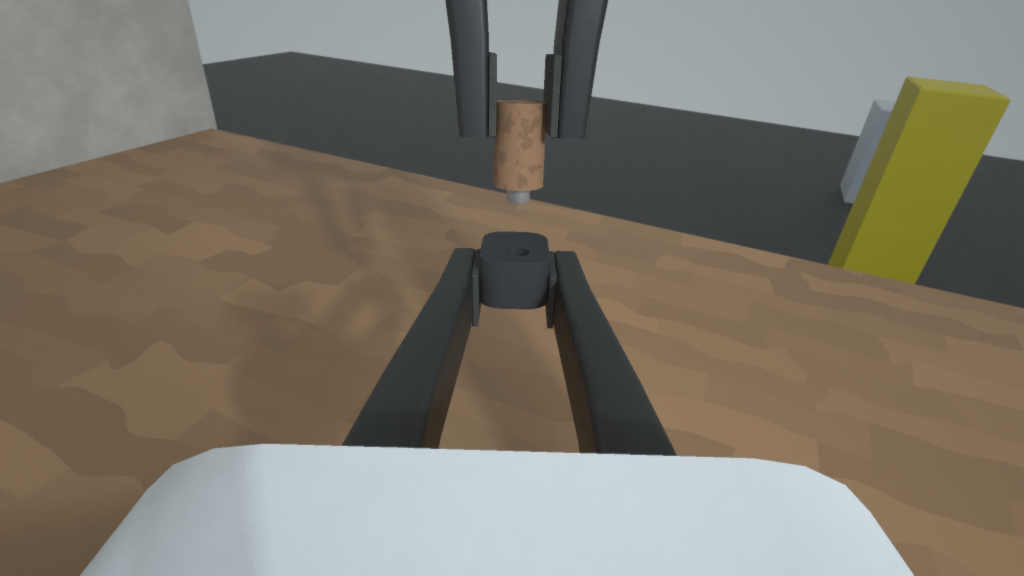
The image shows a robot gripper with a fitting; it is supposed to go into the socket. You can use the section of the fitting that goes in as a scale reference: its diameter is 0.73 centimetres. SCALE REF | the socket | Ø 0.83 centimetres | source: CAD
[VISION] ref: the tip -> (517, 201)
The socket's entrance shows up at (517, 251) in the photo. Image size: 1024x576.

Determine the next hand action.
It's lined up and straight, so slide it straight in.

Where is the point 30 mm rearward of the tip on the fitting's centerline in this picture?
(520, 101)

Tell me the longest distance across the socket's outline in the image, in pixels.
25 px

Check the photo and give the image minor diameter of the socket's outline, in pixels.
8 px

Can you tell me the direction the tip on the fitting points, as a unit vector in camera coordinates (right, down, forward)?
[-0.03, 0.92, 0.39]

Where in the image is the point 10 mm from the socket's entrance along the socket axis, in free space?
(518, 222)

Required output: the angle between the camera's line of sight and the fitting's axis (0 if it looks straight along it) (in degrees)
76°

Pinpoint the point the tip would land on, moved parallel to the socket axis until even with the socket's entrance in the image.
(516, 251)
